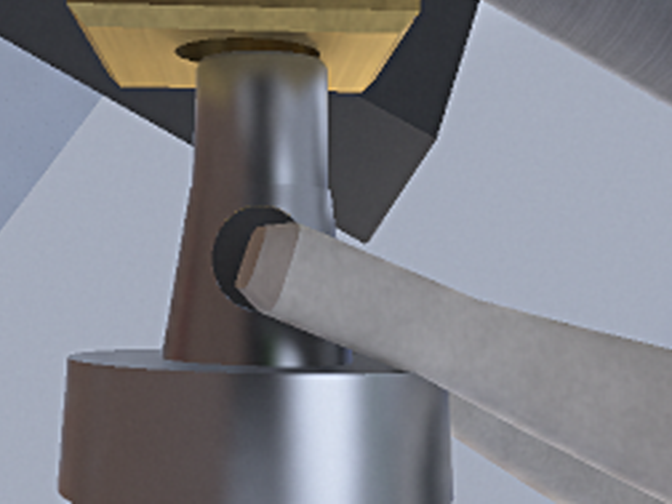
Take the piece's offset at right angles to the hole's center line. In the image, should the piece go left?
Yes
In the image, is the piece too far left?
No
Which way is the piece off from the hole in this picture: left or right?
right
